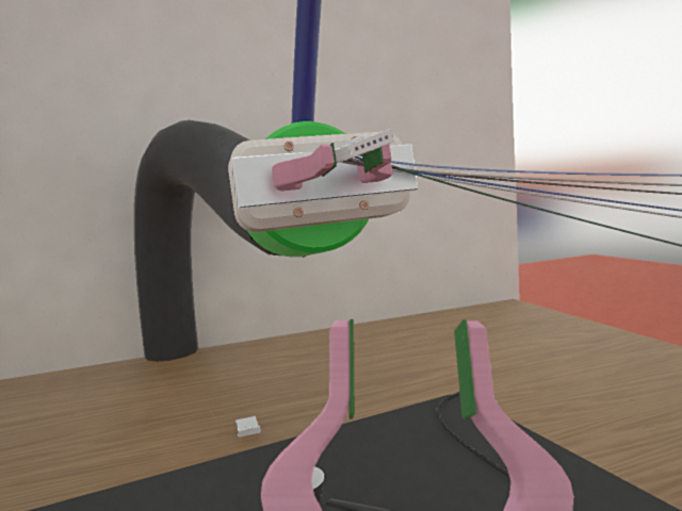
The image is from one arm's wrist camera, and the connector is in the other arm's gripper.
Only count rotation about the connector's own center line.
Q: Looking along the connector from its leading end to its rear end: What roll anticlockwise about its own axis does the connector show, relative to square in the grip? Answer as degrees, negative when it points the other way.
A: 15.1

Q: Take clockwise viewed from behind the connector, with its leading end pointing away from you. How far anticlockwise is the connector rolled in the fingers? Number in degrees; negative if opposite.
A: -15.1
